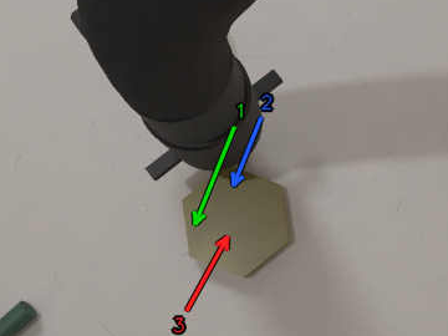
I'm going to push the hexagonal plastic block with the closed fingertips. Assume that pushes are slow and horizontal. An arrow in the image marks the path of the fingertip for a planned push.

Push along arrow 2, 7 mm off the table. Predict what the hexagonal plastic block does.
It slides, and turns counterclockwise by about 10° (seen from above).
